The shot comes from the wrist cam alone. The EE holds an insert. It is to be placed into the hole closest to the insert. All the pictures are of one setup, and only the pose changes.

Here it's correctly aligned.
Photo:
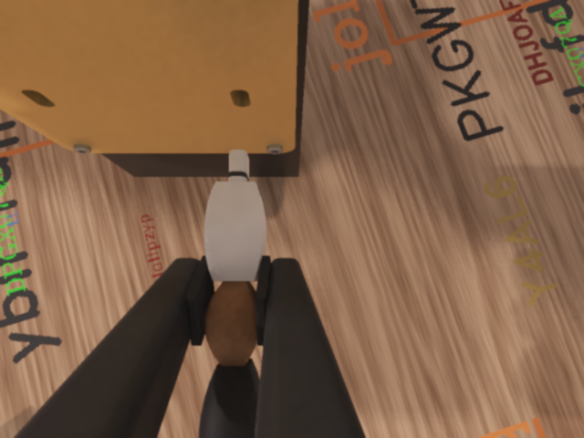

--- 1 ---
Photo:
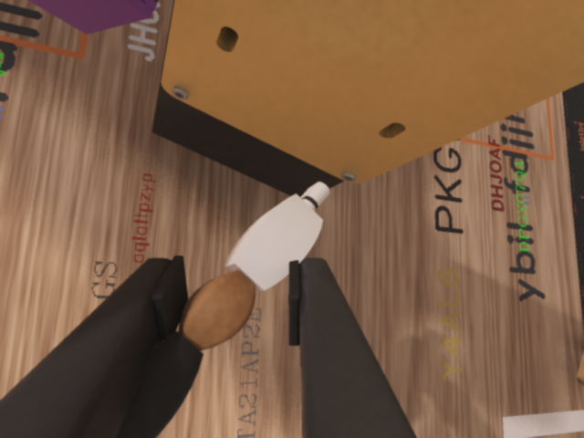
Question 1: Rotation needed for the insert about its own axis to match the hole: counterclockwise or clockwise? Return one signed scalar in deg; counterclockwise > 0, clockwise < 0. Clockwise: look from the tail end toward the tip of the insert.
-2

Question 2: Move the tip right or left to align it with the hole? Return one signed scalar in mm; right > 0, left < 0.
11.4

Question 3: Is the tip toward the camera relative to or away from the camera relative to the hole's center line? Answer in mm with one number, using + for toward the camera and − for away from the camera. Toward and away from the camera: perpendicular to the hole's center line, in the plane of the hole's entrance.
3.2

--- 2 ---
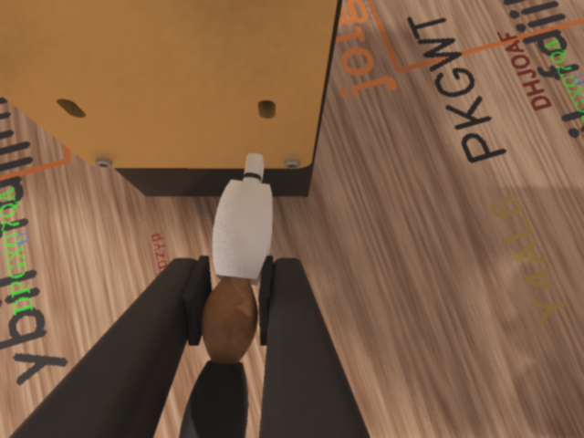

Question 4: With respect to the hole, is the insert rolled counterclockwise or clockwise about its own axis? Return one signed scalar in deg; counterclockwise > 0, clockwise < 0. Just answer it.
-2

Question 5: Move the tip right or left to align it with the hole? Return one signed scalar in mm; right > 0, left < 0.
2.1

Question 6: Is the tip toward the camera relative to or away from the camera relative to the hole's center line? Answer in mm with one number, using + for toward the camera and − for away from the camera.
-0.3
